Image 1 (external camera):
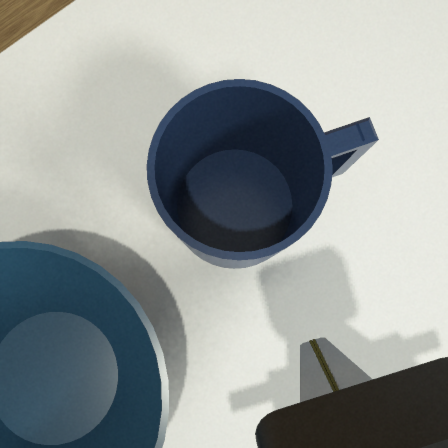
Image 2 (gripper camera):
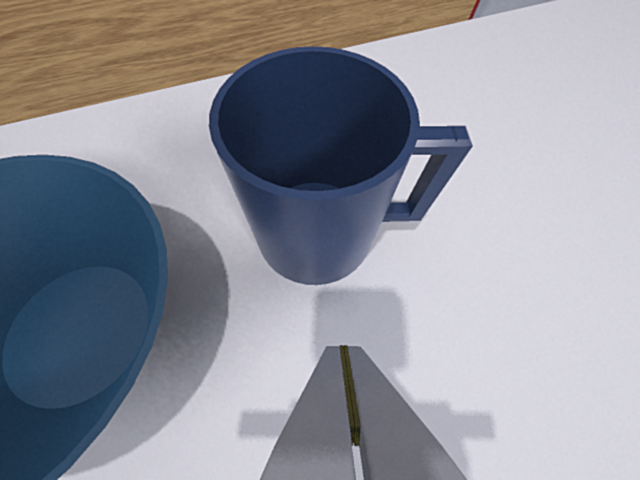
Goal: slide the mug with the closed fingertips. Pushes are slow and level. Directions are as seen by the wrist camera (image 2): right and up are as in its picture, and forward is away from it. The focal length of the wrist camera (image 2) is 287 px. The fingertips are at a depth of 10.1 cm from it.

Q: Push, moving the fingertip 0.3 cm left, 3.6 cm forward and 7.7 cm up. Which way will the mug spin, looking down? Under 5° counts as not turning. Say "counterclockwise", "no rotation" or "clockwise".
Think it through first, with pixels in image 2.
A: The push goes from [343, 352] to [329, 162].
In image 2, it goes mostly up.
The center of mass is at [325, 194]. Projected to the push's height, it's at [327, 160].
The push's line passes through the center of mass.
Pushing up, through the center of mass, slides it with almost no turn.
Answer: no rotation
